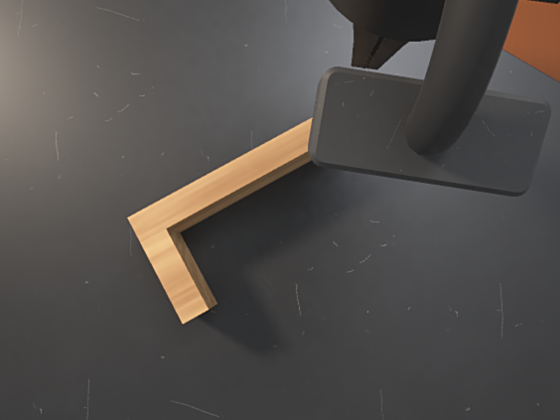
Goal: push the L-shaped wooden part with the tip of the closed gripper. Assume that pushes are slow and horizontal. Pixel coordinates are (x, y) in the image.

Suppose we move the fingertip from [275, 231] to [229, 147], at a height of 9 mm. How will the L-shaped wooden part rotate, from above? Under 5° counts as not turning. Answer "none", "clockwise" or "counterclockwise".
counterclockwise
